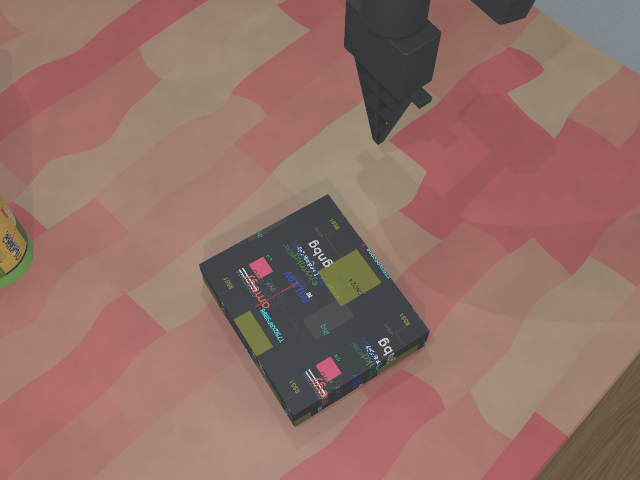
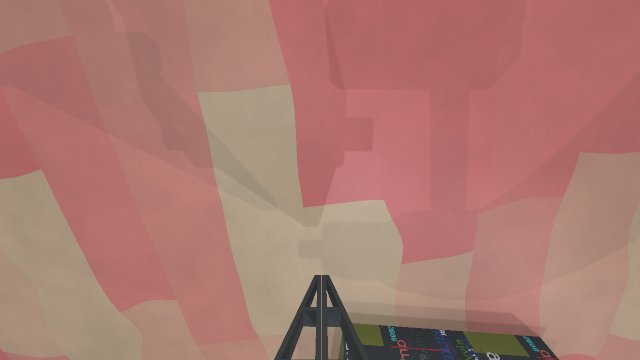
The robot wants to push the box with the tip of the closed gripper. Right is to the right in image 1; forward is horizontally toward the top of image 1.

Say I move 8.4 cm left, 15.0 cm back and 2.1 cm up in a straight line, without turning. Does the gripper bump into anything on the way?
No
